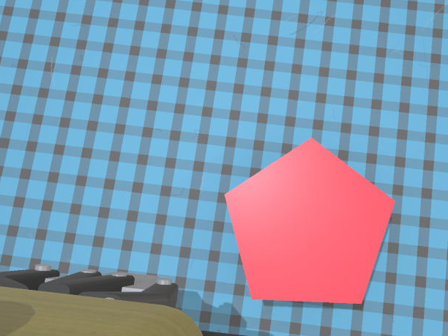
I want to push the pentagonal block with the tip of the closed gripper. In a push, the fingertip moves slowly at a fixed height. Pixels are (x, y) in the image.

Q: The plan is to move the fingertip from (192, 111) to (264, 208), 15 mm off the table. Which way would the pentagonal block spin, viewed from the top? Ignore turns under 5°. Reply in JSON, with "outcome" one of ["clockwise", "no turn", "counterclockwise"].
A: {"outcome": "counterclockwise"}
